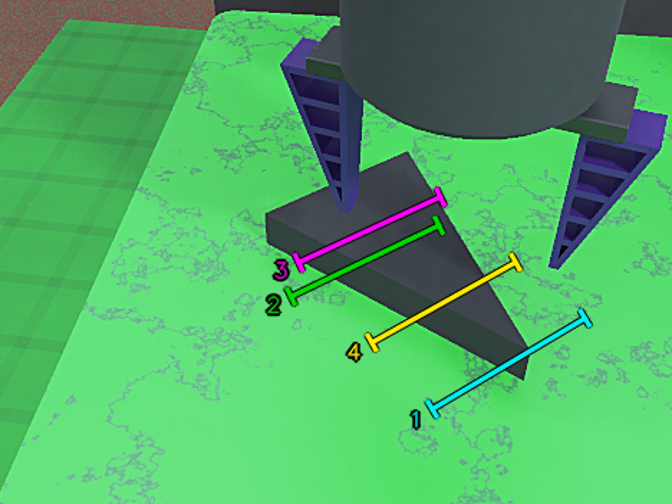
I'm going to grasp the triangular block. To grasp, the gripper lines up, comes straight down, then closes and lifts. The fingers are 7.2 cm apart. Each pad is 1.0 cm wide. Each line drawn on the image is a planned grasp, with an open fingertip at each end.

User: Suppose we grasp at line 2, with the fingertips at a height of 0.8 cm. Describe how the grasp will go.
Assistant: A finger hits the triangular block on the way in.
